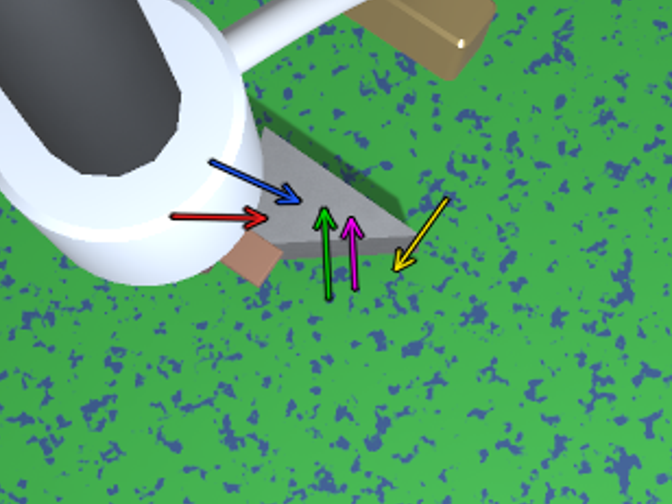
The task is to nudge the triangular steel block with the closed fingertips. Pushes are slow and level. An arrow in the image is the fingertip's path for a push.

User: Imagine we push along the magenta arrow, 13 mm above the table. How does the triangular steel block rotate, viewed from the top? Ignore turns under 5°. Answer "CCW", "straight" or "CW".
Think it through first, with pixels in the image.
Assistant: The push goes from (355, 288) to (351, 219).
In the image, it goes mostly up.
The center of mass is at (306, 212).
The push's line passes right of the center of mass.
Pushing up, right of the center of mass, turns it counterclockwise.
Answer: CCW
